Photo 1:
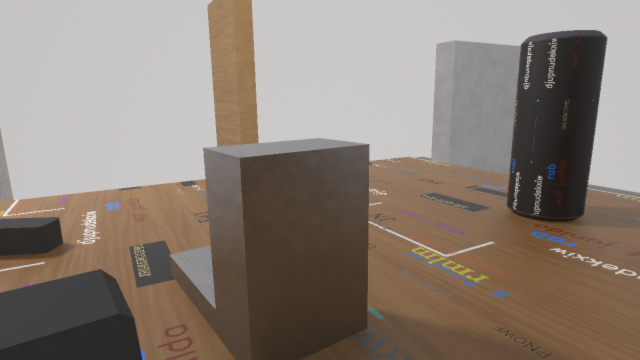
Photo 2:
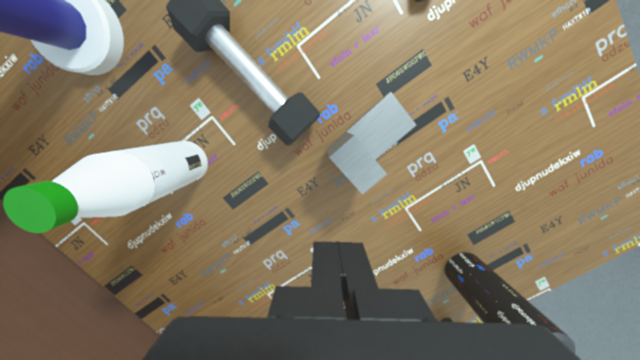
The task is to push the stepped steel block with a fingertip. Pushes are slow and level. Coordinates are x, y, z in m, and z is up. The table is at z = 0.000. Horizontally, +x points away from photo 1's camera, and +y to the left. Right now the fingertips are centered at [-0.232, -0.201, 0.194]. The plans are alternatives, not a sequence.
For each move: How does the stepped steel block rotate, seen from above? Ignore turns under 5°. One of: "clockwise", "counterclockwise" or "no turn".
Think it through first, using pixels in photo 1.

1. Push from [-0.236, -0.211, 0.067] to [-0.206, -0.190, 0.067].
Center of mass: [275, 253]
Path: [366, 188] to [296, 170]
The line of the push goes through the center of mass.
That leaves almost no lever to turn it.
Answer: no turn

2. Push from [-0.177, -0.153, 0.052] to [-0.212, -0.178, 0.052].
Center of mass: [275, 253]
Path: [216, 192] to [260, 215]
Looking along the push, its line passes 0.014 m right of the center of mass.
Pushing on the right turns it counterclockwise.
Answer: counterclockwise
